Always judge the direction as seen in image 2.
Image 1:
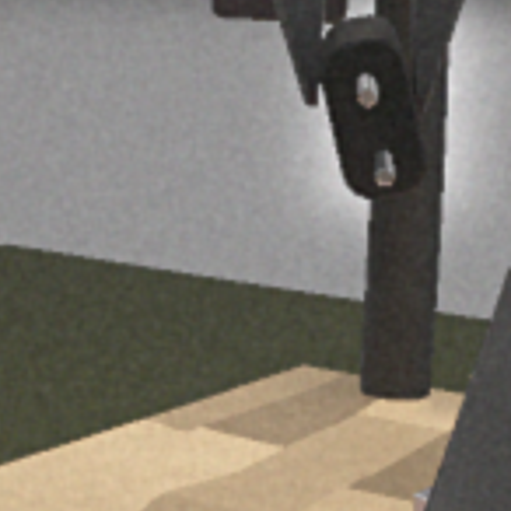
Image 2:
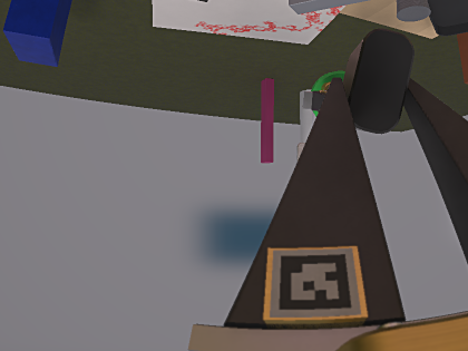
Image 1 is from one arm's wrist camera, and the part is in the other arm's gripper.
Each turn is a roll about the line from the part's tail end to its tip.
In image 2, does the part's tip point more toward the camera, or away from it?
Away

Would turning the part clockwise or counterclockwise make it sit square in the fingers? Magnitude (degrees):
Counterclockwise, 16 degrees
